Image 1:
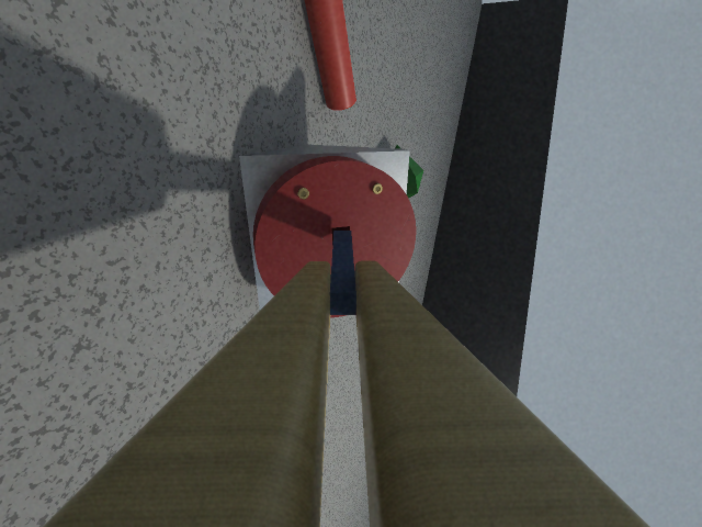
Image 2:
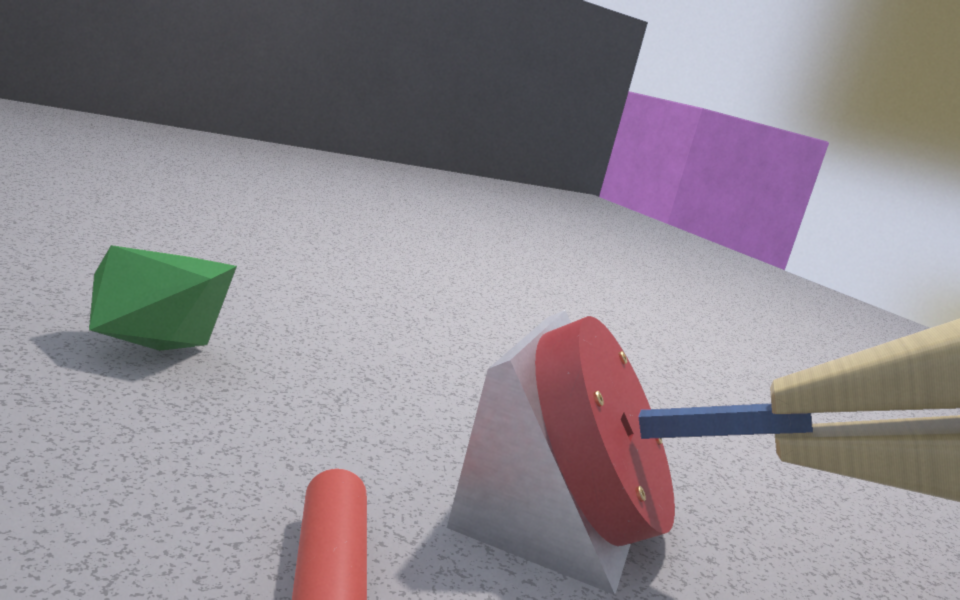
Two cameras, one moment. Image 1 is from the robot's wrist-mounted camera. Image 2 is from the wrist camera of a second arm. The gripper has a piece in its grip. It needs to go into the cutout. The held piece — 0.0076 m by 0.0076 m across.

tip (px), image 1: (342, 238)
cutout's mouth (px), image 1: (341, 235)
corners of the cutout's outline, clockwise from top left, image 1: (331, 227), (349, 226), (349, 243), (332, 245)
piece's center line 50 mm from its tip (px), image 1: (343, 298)
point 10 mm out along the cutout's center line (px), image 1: (347, 243)
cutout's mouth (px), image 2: (627, 426)
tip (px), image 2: (641, 424)
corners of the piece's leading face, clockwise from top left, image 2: (641, 409), (643, 431), (640, 439), (638, 416)
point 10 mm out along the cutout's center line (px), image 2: (655, 417)
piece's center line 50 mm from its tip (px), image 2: (801, 417)
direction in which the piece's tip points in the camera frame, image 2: [-0.94, 0.09, 0.32]
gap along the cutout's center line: 5 mm
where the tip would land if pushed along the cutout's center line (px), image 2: (627, 428)
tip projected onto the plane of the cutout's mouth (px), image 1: (339, 235)

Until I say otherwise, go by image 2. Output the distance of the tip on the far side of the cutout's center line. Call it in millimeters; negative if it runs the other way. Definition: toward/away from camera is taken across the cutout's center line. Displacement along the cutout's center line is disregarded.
0

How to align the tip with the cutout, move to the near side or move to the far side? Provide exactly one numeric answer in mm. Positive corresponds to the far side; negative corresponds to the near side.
0

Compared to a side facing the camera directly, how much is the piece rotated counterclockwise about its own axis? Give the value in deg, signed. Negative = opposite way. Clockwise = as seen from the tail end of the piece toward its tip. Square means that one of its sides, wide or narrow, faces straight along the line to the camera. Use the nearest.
18

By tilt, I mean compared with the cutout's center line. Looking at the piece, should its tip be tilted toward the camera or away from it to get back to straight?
away

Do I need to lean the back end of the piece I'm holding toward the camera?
Yes.

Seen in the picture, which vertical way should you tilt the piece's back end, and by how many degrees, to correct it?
Up, 16°

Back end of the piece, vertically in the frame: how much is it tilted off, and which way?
16°, down
